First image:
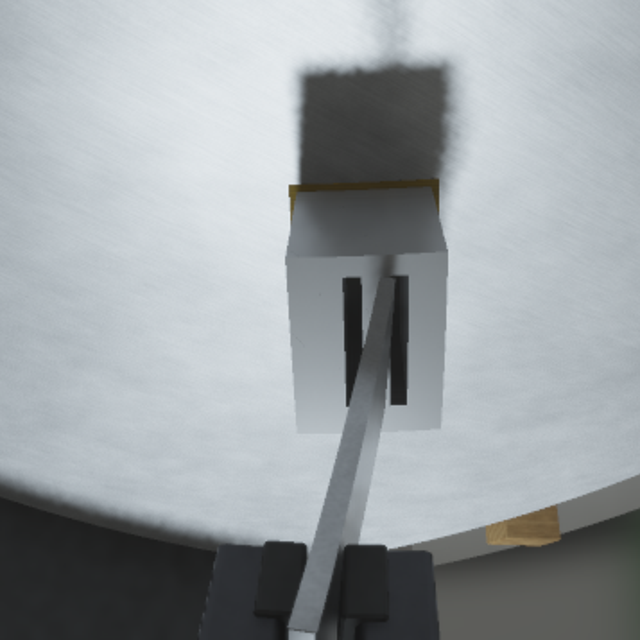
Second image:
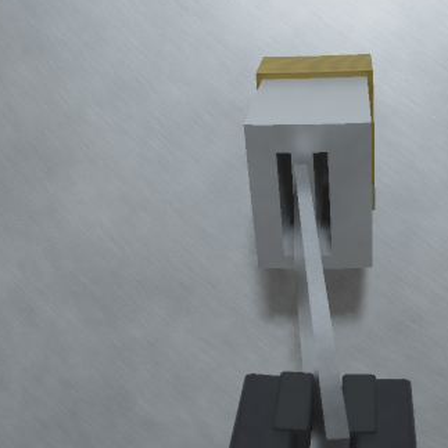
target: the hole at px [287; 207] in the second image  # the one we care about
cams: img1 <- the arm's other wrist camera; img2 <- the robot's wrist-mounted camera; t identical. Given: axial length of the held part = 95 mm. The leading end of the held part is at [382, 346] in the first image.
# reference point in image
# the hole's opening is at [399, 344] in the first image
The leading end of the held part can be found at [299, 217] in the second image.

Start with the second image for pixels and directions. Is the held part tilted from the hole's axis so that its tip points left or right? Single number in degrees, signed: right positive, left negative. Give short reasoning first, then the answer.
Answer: Tip at [299, 217]
50 mm back along its center line: [312, 330]
If it were straight, that would be at [282, 329]
The difference has a component of 29.9 px right
At about 4.34 px/mm, that's 29.9 / 4.34 = 6.9 mm
Its rear end leans asin(6.9 / 50) = 8° that way, so its tip points left
So: -8
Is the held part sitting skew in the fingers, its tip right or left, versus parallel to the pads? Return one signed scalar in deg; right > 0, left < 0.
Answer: -8
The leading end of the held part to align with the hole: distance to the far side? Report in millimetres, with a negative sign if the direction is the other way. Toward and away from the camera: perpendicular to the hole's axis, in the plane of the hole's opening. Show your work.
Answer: The second image: tip at [299, 217], hole at [287, 207]
The first image: tip at [382, 346], hole at [399, 344]
Let g be the gap along the axis, d the offset away from the second image's camera, and s the offset to the right in the second image
s ≈ 4.3 mm
In the second image it looks 2.4 mm out along the axis: 0.56 g + 0.83 d - 0.02 s = 2.4
In the first image it looks 0.1 mm out along the axis: 0.58 g - 0.79 d - 0.22 s = 0.1
Solving: g = 3.1 mm, d = 0.9 mm
So: -0.9
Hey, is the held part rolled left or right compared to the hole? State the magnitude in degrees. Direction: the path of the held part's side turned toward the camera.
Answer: Right, 3 deg
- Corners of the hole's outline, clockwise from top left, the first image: [389, 275], [408, 274], [407, 404], [389, 405]
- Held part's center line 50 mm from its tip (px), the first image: [351, 492]
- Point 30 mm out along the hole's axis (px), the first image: [406, 422]
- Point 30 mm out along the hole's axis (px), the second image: [276, 266]
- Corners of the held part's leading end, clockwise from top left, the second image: [294, 164], [306, 163], [305, 264], [293, 264]
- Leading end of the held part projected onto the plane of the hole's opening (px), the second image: [300, 212]
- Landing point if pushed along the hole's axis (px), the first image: [382, 339]
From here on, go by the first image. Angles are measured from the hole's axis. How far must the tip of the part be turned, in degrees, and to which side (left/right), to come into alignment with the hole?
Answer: 8 degrees, left
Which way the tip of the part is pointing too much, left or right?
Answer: It points too much to the right.
